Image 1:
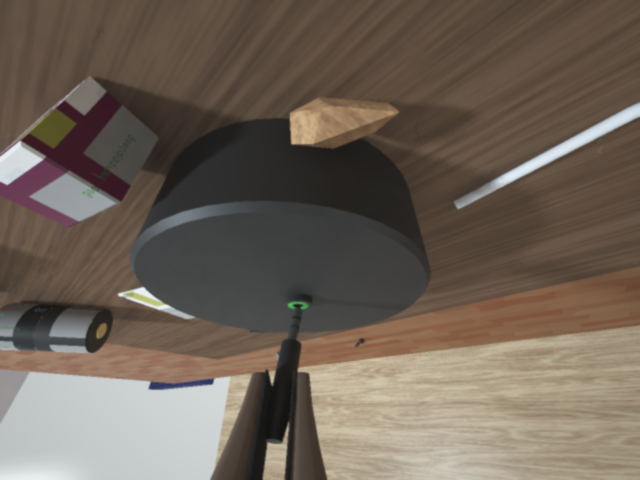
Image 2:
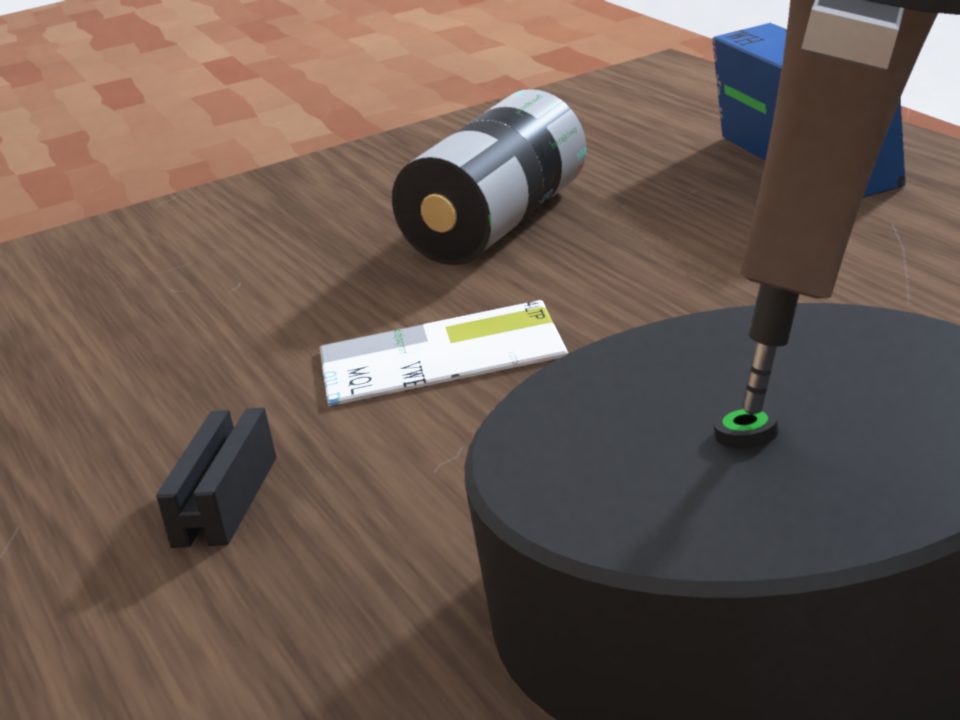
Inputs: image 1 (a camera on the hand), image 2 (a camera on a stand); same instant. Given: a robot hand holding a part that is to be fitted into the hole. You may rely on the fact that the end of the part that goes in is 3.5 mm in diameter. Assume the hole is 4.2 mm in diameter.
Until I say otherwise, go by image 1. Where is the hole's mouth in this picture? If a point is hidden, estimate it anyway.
(298, 305)
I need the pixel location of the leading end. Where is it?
(298, 308)
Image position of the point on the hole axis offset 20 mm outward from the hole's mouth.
(295, 363)
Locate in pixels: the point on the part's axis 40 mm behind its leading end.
(273, 441)
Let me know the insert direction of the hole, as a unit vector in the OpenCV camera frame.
[0.00, -0.83, 0.56]
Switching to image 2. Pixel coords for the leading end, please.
(751, 411)
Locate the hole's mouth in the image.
(745, 419)
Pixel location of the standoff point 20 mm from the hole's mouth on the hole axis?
(734, 315)
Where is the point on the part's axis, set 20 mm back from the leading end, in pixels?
(775, 305)
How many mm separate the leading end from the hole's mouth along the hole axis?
1.8 mm
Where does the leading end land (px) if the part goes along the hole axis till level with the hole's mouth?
(752, 420)
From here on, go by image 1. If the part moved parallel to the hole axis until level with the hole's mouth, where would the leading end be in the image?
(298, 304)
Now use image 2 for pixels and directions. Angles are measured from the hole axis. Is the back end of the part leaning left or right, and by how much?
Right, 17°
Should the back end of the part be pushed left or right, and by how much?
Left, 17°
